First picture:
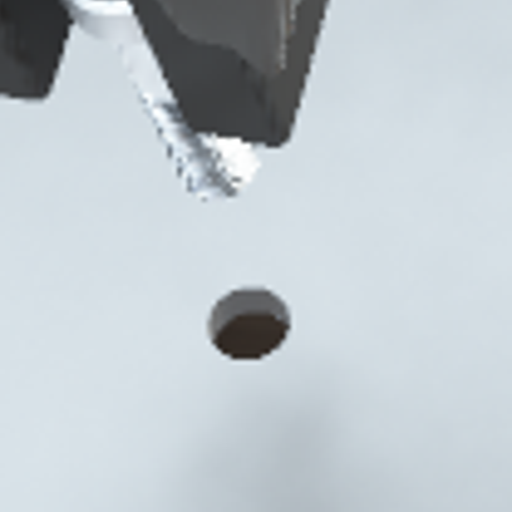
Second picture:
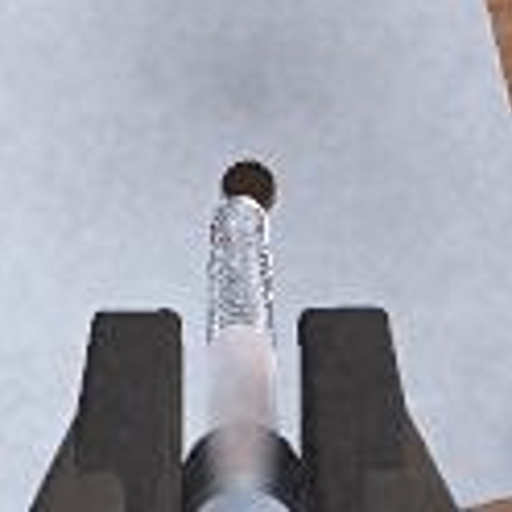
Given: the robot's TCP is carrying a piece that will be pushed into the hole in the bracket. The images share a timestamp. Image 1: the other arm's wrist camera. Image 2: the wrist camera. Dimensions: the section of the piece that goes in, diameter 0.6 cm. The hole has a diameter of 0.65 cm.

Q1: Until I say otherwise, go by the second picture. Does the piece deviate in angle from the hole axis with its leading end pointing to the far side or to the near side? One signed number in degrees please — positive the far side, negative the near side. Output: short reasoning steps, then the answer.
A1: Leading end at (239, 224)
30 mm back along its center line: (241, 442)
If it were straight, that would be at (238, 364)
The difference has a component of 80.7 px to the far side
At about 14.05 px/mm, that's 80.7 / 14.05 = 5.7 mm
Its back end leans asin(5.7 / 30) = 11° that way, so its leading end points to the near side
Answer: -11
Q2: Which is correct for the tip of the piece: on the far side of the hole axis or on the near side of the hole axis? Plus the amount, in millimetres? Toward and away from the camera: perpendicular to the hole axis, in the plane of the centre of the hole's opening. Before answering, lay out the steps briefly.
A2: The second picture: leading end at (239, 224), hole at (248, 190)
The first picture: leading end at (219, 165), hole at (248, 323)
Let g be the gap along the axis, d the offset away from the second picture's camera, and s the offset to the right in the second picture
s ≈ -1.0 mm
In the second picture it looks 3.0 mm out along the axis: 0.3 g + 0.95 d + 0.01 s = 3.0
In the first picture it looks 11.9 mm out along the axis: 0.49 g - 0.77 d - 0.41 s = 11.9
Solving: g = 19.0 mm, d = -2.8 mm
Answer: 2.8 mm to the near side
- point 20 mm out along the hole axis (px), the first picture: (219, 192)
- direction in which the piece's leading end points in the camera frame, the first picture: [0.03, 0.40, 0.92]
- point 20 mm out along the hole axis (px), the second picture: (249, 258)
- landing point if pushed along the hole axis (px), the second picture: (239, 164)
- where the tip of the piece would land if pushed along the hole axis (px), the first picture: (246, 290)
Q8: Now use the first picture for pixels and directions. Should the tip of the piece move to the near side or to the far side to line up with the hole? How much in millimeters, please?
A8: 3.0 mm to the near side
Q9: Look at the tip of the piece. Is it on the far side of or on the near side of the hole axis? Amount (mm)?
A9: 3.0 mm to the far side
